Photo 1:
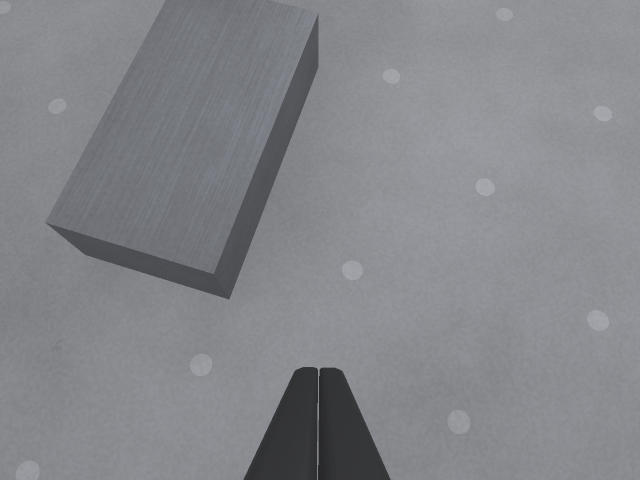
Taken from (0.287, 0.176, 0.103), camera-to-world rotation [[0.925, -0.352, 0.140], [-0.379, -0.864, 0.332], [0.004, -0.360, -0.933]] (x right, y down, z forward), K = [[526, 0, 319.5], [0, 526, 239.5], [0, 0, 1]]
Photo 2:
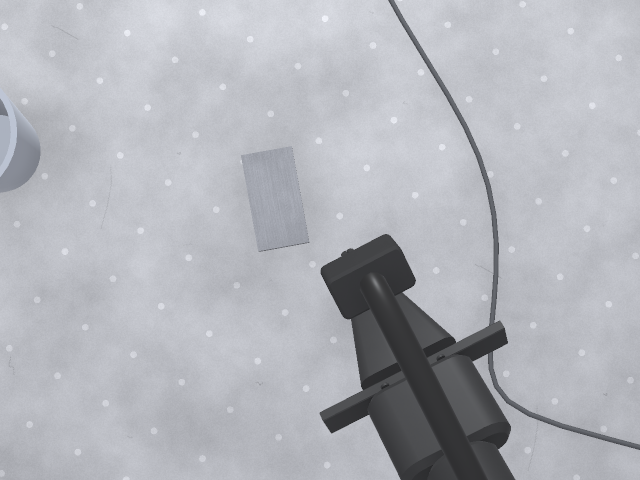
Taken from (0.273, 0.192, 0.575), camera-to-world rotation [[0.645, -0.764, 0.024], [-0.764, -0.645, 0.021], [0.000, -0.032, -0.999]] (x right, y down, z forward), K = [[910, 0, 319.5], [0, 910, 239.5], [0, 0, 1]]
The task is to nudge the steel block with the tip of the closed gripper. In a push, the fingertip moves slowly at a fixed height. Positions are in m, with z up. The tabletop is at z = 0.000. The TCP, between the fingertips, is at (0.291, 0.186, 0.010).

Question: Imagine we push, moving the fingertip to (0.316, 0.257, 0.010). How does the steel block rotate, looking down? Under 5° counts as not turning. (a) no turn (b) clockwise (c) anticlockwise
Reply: c

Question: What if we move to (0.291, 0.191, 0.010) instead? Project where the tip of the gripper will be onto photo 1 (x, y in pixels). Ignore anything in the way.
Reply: (305, 350)

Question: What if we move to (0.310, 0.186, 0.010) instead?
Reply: (415, 338)

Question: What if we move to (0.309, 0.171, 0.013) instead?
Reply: (454, 419)

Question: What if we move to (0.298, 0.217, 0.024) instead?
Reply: (284, 175)
